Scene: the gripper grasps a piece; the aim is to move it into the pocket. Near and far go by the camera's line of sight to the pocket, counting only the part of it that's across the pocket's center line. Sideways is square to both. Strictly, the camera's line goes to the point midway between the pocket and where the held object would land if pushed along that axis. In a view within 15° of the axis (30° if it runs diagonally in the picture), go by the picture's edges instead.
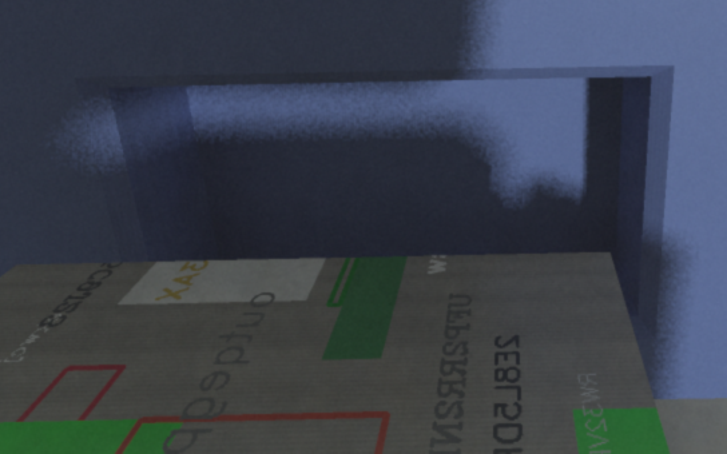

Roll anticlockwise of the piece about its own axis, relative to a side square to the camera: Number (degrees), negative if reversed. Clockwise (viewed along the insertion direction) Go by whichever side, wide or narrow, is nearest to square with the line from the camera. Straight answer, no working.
22

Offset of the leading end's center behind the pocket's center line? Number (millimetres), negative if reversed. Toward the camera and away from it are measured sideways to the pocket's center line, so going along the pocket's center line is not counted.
10

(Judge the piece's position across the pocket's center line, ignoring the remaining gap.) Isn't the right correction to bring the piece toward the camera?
Yes

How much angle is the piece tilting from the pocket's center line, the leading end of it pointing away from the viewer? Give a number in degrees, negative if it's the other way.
0
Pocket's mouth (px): (388, 218)
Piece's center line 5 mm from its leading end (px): (316, 407)
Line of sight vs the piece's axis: 47°

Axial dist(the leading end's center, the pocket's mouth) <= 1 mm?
No
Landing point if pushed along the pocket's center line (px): (361, 280)
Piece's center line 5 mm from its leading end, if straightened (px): (316, 407)
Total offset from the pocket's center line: 10 mm
